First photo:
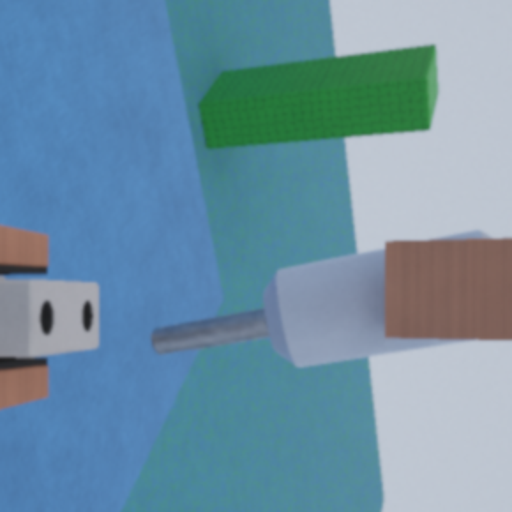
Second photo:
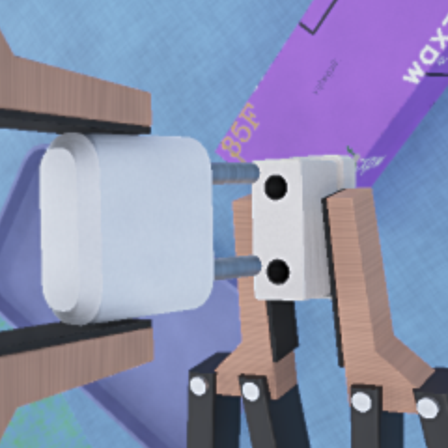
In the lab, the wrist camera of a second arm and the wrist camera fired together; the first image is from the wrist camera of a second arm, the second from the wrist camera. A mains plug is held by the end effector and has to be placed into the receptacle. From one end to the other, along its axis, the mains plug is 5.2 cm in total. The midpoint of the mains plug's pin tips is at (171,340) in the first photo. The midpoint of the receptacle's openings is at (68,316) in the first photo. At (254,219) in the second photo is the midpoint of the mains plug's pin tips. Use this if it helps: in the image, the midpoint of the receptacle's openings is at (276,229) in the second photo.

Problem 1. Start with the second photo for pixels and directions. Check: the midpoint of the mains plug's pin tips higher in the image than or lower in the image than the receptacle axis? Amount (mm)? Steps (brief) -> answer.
Leading end at (254,219), receptacle at (276,229)
Gap along the axis ≈ 18.0 mm
Pushed straight in, it lands at (292,217)
Its miss has a component of 11.1 px toward the top of the picture
Scale that way ≈ 4.47 px/mm
Offset = 11.1 / 4.47 = 2.5 mm
Answer: 2.5 mm higher
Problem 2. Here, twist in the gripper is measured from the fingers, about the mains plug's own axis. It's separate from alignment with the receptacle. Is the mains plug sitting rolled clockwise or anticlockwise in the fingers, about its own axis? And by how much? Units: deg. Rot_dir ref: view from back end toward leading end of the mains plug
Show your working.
Across its leading end, its midline runs from (253,163) to (255,275)
Square in the fingers, that would run from (252,163) to (255,275)
So it's rolled about 0°
Answer: 0 deg
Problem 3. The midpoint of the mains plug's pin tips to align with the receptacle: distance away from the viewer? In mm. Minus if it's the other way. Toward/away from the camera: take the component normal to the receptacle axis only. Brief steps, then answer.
The second photo: leading end at (254,219), receptacle at (276,229)
The first photo: leading end at (171,340), receptacle at (68,316)
Let g be the gap along the axis, d the offset away from the second photo's camera, and s the offset downward in the second photo
s ≈ -2.5 mm
In the second photo it looks 4.5 mm out along the axis: 0.45 g + 0.89 d + 0.01 s = 4.5
In the first photo it looks 17.7 mm out along the axis: 0.93 g - 0.02 d - 0.38 s = 17.7
Solving: g = 17.9 mm, d = -4.0 mm
Answer: 4.0
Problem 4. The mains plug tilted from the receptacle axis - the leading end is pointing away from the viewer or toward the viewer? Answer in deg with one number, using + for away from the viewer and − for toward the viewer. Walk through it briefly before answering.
Leading end at (254,219)
50 mm back along its center line: (67,229)
If it were straight, that would be at (108,225)
The difference has a component of 44.5 px away from the viewer
At about 4.75 px/mm, that's 44.5 / 4.75 = 9.4 mm
Its back end leans asin(9.4 / 50) = 11° that way, so its leading end points toward the viewer
Answer: -11
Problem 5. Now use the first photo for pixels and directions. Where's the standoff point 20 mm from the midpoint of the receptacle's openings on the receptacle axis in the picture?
(179,317)
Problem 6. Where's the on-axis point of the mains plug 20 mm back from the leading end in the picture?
(289,319)
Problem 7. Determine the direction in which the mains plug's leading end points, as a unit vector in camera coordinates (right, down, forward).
[-0.89, 0.19, 0.41]
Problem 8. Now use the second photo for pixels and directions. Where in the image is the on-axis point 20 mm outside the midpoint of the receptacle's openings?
(233,232)
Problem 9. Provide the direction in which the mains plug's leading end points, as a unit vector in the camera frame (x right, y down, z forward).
[0.71, -0.02, 0.70]
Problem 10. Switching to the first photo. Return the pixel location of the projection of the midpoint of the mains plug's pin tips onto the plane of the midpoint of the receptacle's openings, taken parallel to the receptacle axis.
(73,338)
